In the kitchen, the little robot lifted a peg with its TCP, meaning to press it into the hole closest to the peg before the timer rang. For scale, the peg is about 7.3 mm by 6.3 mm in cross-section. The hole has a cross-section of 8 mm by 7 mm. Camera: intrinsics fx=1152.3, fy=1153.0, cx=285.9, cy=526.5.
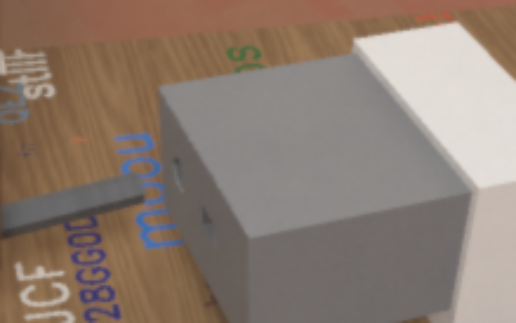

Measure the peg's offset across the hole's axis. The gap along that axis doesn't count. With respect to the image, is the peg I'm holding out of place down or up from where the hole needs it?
down
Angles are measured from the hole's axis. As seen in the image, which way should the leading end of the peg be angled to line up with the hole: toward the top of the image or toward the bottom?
bottom
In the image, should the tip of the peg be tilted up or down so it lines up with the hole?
down
